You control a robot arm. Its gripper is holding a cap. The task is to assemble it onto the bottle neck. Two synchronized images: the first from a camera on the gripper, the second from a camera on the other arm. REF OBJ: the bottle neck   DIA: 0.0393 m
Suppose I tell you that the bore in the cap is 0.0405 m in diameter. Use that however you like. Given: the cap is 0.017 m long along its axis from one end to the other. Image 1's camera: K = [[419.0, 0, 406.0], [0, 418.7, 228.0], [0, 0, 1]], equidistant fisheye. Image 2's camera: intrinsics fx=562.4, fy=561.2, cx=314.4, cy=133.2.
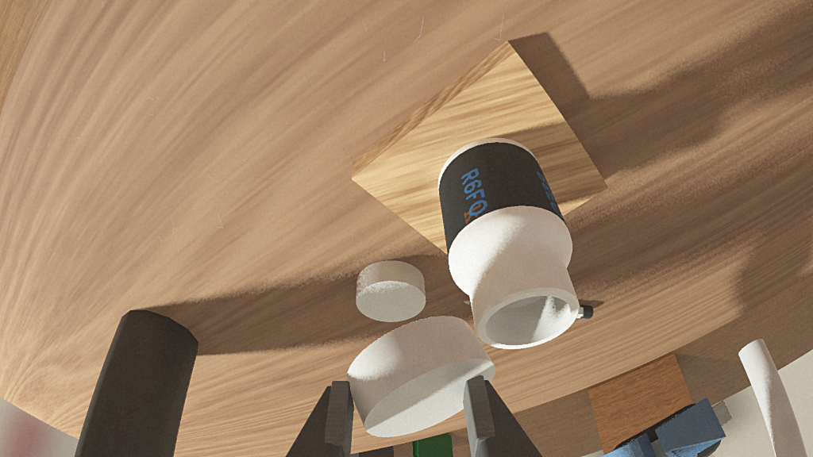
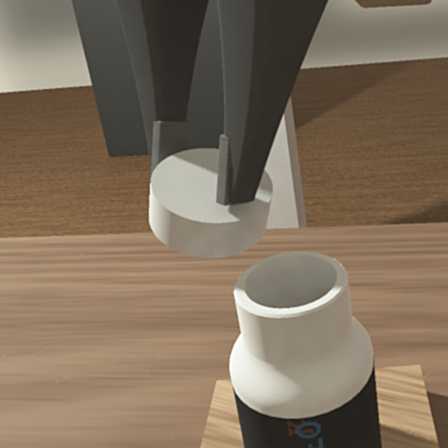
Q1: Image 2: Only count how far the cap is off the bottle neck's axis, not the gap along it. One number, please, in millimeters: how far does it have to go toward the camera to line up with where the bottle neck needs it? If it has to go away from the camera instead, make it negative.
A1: +35 mm

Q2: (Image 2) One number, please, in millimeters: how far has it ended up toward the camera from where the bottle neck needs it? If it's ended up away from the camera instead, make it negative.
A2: -35 mm

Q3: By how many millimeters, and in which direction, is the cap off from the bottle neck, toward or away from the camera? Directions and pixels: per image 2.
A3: 35 mm away from the camera

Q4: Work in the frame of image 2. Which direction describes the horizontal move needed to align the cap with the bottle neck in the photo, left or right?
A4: Right

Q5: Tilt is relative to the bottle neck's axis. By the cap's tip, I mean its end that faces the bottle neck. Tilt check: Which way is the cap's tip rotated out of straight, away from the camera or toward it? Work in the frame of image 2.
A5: The tip is rotated 16° away from the camera.

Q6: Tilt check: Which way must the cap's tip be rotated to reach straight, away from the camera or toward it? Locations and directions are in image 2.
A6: The tip must be rotated 16° toward the camera.

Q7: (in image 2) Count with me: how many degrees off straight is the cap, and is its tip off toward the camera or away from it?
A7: 16 degrees, away from the camera.

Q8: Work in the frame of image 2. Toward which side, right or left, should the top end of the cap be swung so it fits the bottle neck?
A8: left

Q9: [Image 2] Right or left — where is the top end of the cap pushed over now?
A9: It is pushed over to the right.
